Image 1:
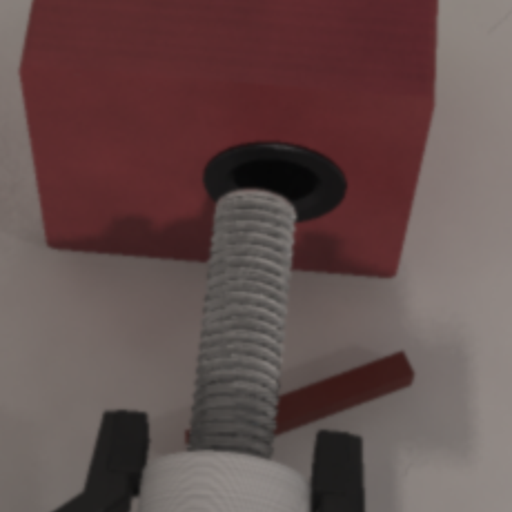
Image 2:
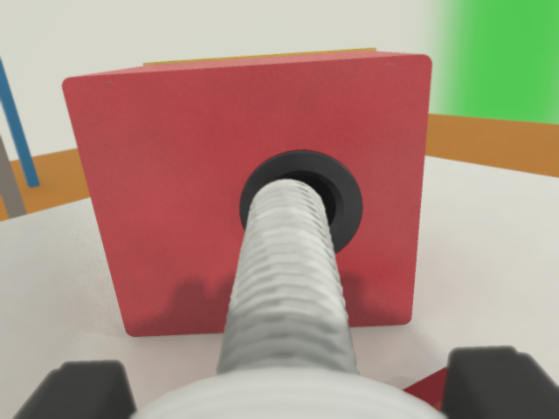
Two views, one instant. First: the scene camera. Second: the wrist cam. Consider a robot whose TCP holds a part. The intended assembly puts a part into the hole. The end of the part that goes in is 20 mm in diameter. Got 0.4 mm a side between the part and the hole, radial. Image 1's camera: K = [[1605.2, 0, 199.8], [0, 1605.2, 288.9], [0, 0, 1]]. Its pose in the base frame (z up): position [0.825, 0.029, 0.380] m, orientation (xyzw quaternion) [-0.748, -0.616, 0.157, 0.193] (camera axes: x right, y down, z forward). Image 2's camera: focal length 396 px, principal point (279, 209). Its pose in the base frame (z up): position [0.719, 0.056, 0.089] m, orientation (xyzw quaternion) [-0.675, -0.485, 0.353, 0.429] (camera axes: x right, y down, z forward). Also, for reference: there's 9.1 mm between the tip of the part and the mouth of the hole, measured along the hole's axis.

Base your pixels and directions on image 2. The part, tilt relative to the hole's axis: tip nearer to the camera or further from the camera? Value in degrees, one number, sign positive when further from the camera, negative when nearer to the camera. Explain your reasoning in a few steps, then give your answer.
If it were straight, the part would be seen about 23° from end-on
It's seen about 25° from end-on
Its rear end leans 25 - 23 = 2° further from the camera, so its tip points nearer to the camera
Final answer: -2

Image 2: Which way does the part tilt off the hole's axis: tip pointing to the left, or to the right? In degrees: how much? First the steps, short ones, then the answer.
Tip at (286, 212)
50 mm back along its center line: (287, 353)
If it were straight, that would be at (290, 346)
The difference has a component of 3.2 px to the left
At about 6.77 px/mm, that's 3.2 / 6.77 = 0.5 mm
Its rear end leans asin(0.5 / 50) = 1° that way, so its tip points to the right
Final answer: 1° right

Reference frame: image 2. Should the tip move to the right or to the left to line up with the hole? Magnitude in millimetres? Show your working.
Tip at (286, 212), hole at (301, 211)
Gap along the axis ≈ 9.1 mm
Pushed straight in, it lands at (286, 200)
Its miss has a component of 13.7 px to the left
Scale that way ≈ 3.49 px/mm
Offset = 13.7 / 3.49 = 3.9 mm
Final answer: 3.9 mm right

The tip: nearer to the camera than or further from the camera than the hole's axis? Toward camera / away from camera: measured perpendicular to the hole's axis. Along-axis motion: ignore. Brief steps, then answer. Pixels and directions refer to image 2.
Image 2: tip at (286, 212), hole at (301, 211)
Image 1: tip at (255, 208), hole at (274, 186)
Let g be the gap along the axis, d the offset away from image 2's camera, and s the offset to the right in image 2
s ≈ -3.9 mm
In image 2 it looks -0.1 mm out along the axis: 0.39 g + 0.92 d + 0.04 s = -0.1
In image 1 it looks 5.7 mm out along the axis: 0.84 g + 0.54 d - 0.01 s = 5.7
Solving: g = 9.2 mm, d = -3.8 mm
Final answer: nearer
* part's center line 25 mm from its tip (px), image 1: (246, 300)
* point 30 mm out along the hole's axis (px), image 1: (264, 292)
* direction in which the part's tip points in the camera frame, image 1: [0.11, -0.88, 0.45]
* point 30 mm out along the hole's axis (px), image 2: (306, 265)
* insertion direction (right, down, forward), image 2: [0.01, -0.38, 0.92]
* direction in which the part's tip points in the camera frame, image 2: [0.01, -0.41, 0.91]
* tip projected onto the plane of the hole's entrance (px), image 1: (258, 177)

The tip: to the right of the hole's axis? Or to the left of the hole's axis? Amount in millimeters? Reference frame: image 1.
4.0 mm left

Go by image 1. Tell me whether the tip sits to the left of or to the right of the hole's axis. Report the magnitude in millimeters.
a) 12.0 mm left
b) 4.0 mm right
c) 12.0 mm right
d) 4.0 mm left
d
